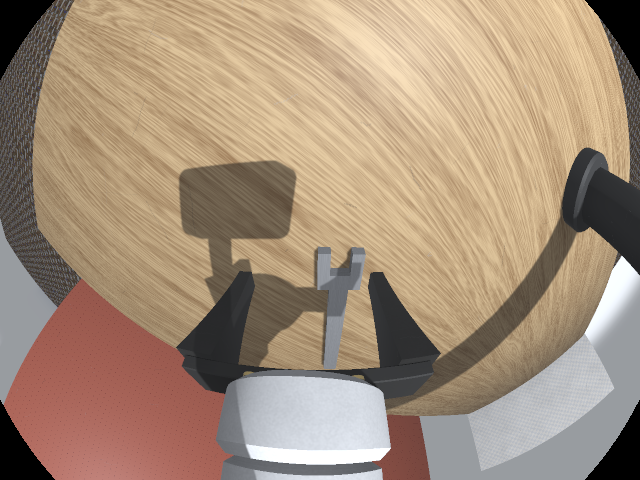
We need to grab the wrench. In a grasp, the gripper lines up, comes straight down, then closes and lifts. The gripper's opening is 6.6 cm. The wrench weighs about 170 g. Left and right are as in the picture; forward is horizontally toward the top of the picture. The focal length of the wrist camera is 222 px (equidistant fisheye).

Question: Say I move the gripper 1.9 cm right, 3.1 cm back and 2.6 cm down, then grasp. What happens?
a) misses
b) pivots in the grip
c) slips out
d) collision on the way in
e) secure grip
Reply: e

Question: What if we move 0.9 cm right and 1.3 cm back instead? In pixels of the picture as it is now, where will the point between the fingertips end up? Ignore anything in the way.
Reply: (326, 296)
